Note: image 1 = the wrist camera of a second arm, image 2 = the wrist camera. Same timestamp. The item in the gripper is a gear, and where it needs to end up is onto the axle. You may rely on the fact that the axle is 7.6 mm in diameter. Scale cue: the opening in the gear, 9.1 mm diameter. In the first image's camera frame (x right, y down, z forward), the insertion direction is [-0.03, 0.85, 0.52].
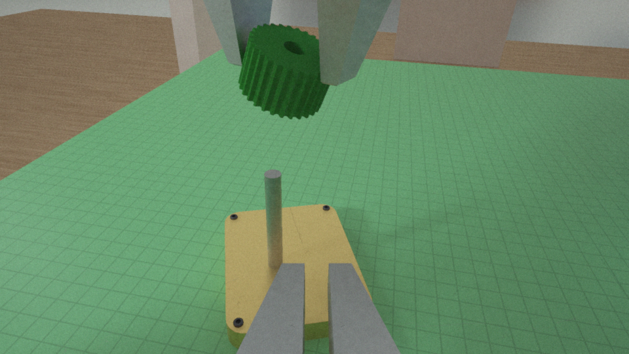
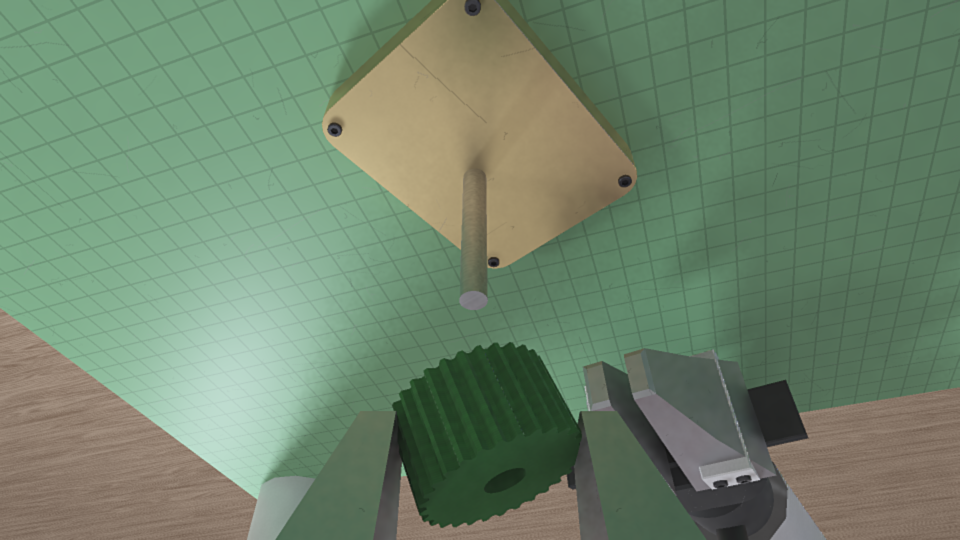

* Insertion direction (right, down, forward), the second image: [0.00, -0.71, 0.71]
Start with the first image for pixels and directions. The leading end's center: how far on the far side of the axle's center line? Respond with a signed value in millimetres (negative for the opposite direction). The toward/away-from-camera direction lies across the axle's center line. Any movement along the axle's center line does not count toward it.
+7.4
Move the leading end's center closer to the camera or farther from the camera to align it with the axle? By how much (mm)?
Closer, 7.4 mm
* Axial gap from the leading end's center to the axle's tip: 35.5 mm
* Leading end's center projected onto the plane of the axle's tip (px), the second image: x=470, y=278
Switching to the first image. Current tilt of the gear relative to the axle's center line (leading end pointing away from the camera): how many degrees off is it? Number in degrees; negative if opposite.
+15
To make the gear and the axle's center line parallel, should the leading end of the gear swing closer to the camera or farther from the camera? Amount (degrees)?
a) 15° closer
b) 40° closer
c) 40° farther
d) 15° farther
a
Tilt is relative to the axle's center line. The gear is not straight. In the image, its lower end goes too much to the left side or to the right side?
left
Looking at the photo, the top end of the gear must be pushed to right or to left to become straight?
left
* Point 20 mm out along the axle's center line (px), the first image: x=271, y=133
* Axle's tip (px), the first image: x=272, y=173
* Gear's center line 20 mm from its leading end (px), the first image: x=294, y=48
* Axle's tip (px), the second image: x=473, y=300
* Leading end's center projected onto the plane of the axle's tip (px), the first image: x=281, y=165
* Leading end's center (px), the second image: x=468, y=395
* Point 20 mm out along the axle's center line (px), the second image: x=472, y=361
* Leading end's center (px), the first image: x=280, y=91
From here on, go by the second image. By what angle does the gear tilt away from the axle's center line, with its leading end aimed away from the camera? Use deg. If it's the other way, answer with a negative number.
-2
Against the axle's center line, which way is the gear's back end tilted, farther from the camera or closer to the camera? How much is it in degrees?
Farther, 2°
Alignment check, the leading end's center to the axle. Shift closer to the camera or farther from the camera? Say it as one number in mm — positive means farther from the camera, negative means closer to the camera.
+8.5
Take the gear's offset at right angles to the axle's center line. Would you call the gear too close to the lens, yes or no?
Yes
